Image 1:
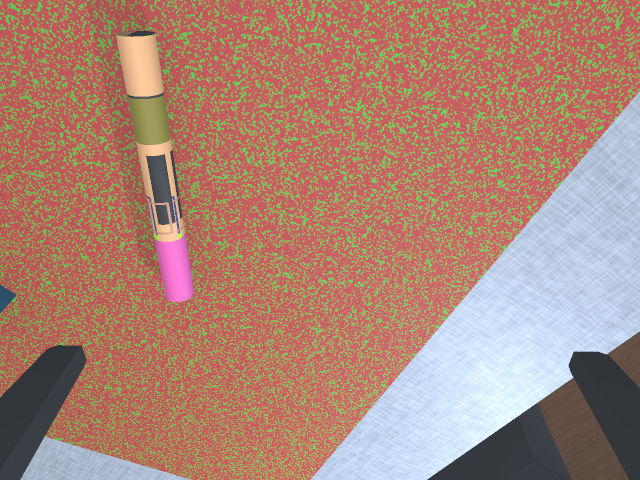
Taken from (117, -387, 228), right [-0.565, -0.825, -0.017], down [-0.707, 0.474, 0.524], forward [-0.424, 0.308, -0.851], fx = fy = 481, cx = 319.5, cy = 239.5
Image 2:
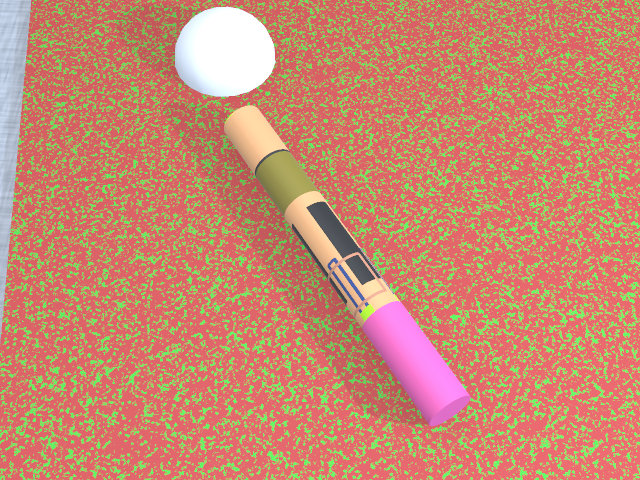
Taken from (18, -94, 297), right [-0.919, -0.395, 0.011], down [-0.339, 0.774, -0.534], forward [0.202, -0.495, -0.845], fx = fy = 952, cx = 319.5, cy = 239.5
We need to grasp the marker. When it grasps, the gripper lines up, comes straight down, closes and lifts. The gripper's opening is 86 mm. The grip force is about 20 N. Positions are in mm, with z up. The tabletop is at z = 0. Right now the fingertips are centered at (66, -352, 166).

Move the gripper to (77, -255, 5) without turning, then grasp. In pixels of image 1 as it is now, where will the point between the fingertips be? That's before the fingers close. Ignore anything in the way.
(159, 190)

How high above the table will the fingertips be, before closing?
5 mm

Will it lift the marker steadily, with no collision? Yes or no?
Yes

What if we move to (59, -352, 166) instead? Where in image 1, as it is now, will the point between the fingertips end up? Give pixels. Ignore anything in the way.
(346, 377)

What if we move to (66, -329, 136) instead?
(249, 303)

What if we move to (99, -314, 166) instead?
(35, 328)

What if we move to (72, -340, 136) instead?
(268, 265)
